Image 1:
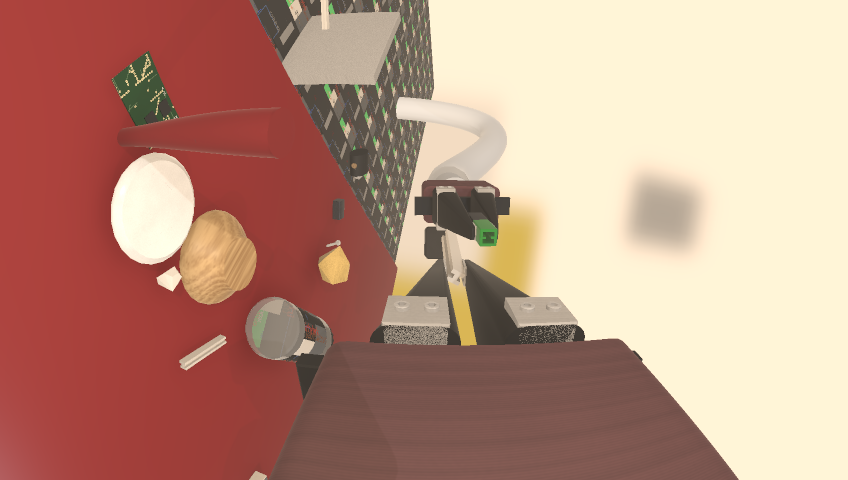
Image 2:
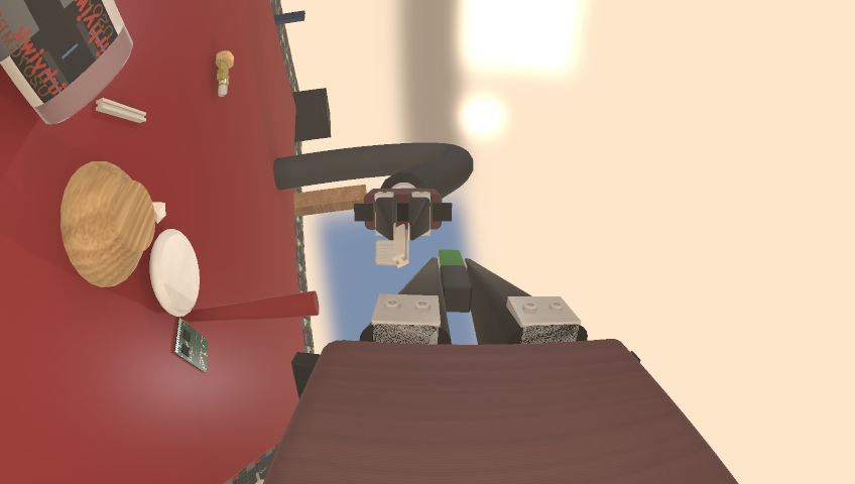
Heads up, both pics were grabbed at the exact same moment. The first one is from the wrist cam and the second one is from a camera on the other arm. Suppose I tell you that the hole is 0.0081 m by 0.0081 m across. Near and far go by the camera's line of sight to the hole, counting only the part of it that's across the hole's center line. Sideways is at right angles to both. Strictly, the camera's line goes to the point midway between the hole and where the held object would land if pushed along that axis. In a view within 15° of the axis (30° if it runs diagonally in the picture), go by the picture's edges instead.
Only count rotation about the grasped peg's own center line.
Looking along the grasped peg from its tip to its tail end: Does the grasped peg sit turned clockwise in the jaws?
No
